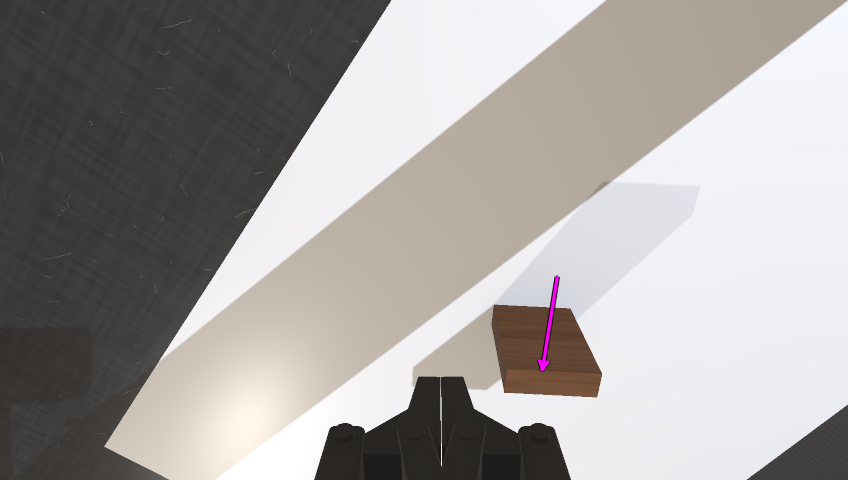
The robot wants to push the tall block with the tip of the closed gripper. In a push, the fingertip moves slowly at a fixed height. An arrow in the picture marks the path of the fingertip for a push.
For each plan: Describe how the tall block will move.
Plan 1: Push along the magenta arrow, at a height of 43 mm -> It starts to tip over.
